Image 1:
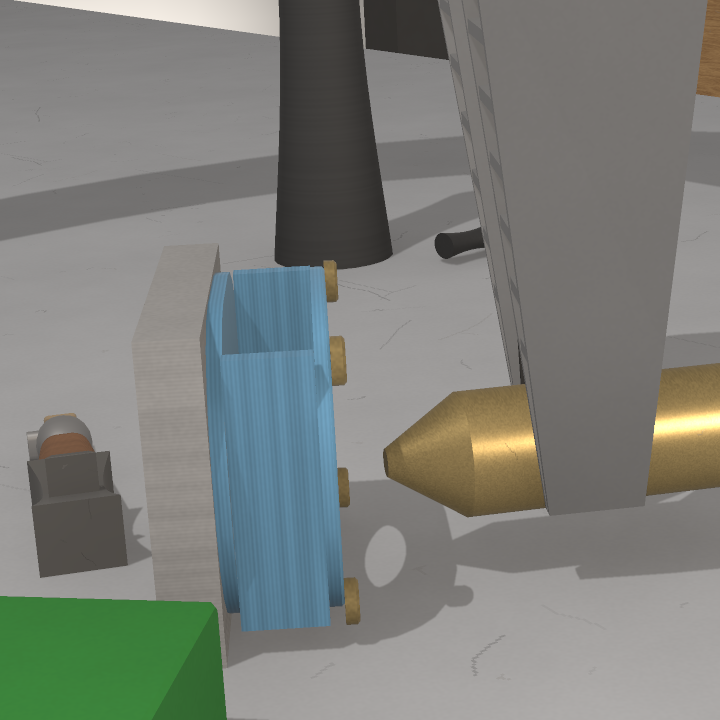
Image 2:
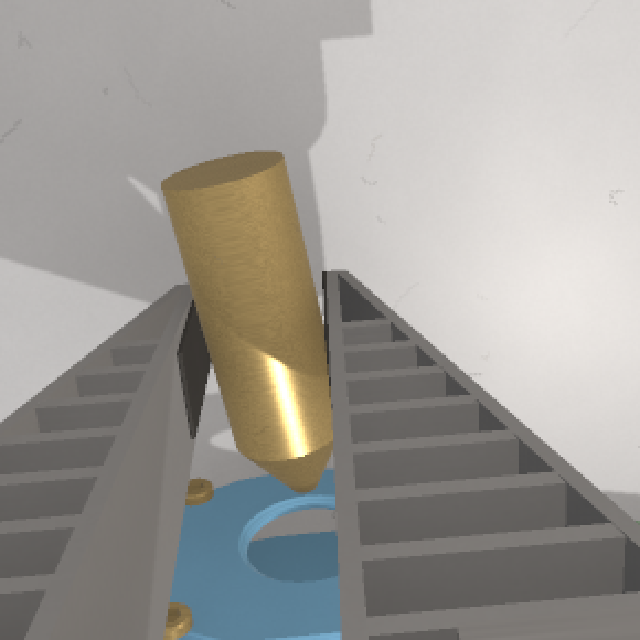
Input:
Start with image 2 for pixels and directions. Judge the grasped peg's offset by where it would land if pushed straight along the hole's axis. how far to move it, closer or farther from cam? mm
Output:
closer, 3.9 mm
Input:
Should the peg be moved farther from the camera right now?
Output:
No
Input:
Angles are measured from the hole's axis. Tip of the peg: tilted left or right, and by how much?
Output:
Right by 7.3°
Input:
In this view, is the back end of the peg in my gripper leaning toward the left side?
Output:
Yes
